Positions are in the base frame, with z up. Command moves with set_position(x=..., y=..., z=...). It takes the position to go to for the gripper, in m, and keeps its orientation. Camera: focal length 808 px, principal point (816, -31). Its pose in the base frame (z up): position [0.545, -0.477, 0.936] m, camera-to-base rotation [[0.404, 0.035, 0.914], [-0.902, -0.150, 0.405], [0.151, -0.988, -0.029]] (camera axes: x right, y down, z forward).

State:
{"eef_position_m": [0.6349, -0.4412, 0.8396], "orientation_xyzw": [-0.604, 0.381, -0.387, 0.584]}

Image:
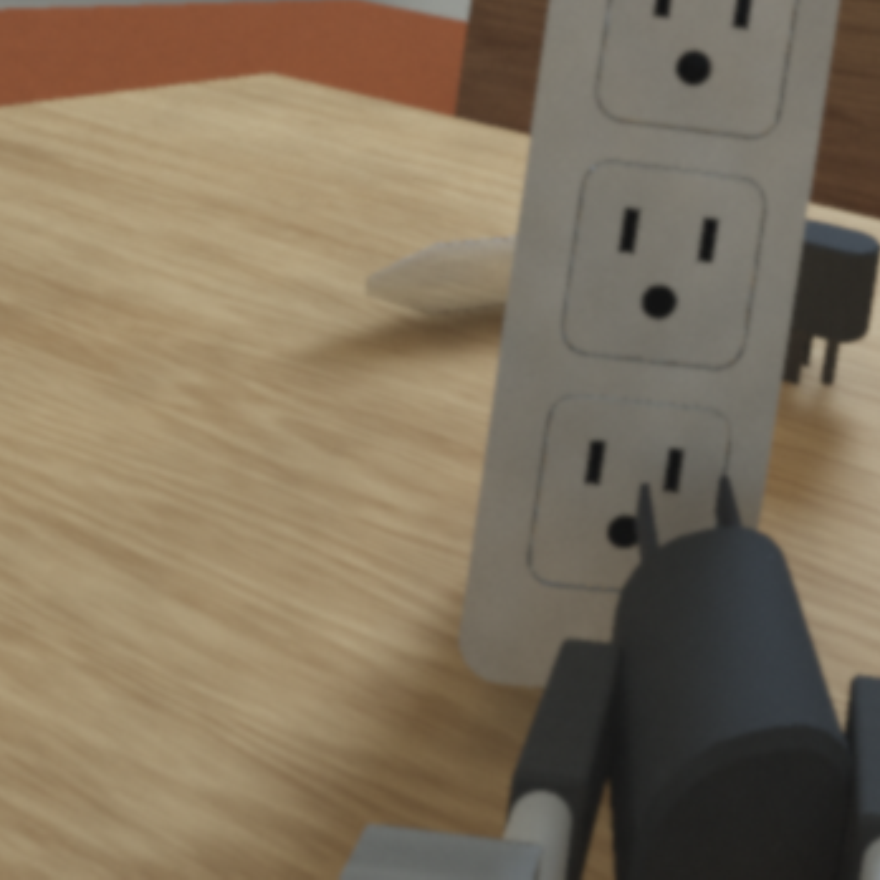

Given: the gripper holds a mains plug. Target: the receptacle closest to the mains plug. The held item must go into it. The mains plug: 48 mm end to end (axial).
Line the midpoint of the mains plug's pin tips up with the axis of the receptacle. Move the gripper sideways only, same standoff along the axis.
set_position(x=0.6309, y=-0.4338, z=0.8416)
